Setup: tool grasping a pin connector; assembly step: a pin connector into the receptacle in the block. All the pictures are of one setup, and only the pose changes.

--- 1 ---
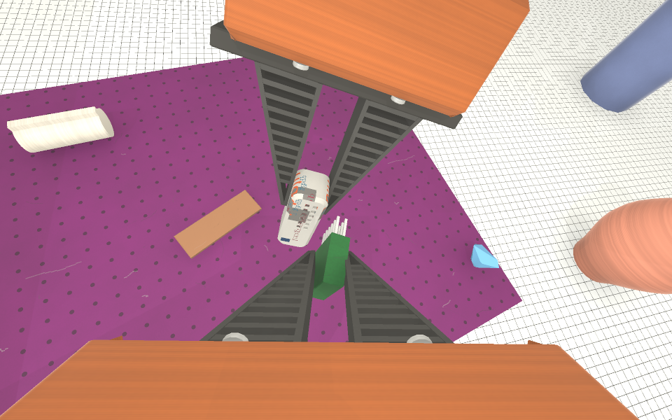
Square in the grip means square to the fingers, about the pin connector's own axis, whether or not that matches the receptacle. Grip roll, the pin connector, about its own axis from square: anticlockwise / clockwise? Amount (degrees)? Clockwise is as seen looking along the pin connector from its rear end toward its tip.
19° clockwise
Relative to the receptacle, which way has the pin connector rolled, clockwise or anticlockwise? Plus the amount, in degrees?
3° clockwise
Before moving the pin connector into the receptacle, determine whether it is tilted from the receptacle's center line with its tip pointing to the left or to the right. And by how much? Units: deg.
6° right
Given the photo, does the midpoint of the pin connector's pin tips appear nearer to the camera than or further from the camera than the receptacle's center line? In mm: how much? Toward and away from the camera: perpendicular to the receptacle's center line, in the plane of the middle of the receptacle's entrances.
2 mm nearer
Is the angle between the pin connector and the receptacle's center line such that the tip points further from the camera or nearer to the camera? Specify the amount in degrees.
4° nearer
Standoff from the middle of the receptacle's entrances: 5 mm

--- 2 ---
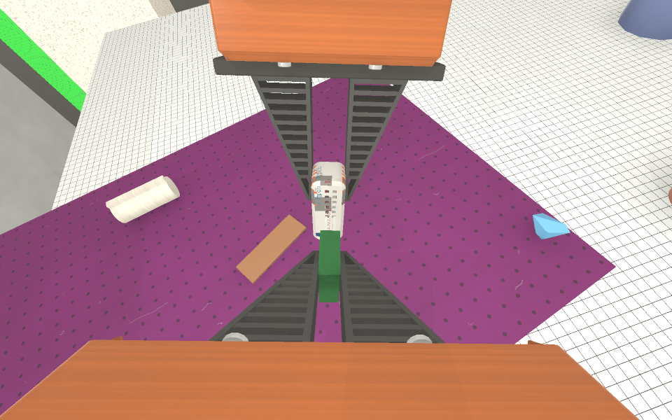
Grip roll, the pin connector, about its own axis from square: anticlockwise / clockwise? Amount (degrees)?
0°
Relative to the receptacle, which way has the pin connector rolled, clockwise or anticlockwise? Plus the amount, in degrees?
0°
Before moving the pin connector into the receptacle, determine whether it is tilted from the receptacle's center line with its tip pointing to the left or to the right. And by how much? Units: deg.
0°
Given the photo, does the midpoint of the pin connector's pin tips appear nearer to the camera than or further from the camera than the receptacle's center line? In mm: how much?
0 mm
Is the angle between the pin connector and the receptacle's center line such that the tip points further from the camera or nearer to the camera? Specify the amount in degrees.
0°
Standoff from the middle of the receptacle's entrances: 16 mm

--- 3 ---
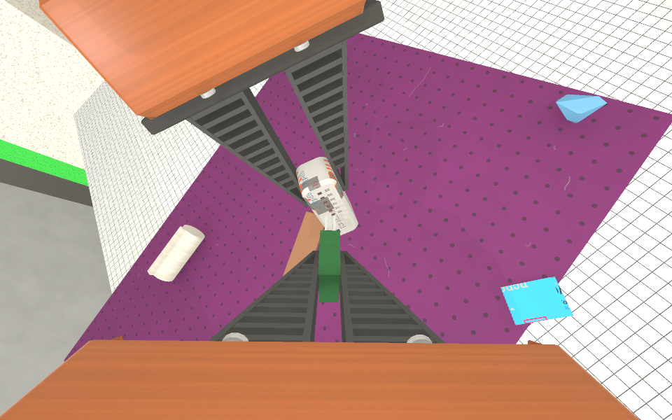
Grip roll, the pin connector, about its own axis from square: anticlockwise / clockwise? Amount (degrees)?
0°
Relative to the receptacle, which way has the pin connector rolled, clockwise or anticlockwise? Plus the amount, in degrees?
21° clockwise
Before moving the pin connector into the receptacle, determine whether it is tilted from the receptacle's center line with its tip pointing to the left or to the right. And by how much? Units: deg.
14° right
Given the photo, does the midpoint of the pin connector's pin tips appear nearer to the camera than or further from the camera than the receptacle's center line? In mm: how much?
6 mm further
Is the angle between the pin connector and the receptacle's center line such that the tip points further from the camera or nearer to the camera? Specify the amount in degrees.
7° further
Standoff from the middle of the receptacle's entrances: 10 mm
